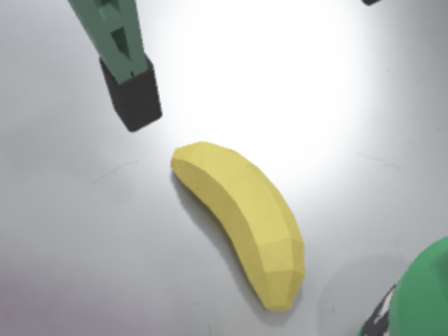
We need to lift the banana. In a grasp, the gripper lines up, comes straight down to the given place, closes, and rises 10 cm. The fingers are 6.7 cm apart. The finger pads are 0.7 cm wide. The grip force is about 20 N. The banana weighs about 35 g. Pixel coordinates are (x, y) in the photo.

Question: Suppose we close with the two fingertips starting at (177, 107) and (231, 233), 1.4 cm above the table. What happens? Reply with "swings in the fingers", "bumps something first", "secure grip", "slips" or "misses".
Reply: bumps something first
